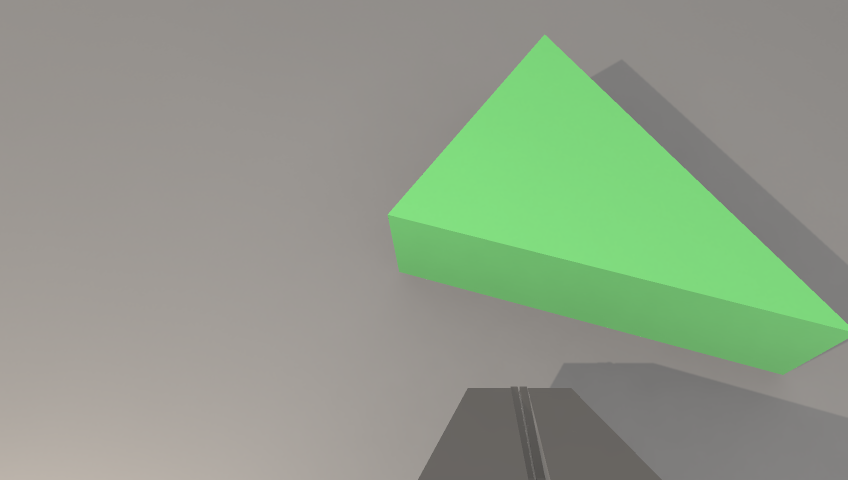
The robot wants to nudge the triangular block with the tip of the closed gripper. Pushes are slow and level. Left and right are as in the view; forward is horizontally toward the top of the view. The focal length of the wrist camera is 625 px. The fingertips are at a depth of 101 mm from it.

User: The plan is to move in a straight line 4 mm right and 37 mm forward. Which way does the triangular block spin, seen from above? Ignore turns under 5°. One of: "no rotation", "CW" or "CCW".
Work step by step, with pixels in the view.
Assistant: The push goes from (517, 422) to (524, 222).
In the view, it goes mostly up.
The center of mass is at (571, 214). Projected to the push's height, it's at (574, 206).
The push's line passes left of the center of mass.
Pushing up, left of the center of mass, turns it clockwise.
Answer: CW

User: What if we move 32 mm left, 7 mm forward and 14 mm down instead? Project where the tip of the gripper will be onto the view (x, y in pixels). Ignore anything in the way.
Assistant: (337, 401)

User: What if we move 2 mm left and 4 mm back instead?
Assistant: (506, 445)

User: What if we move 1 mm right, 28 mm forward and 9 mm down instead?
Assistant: (506, 285)
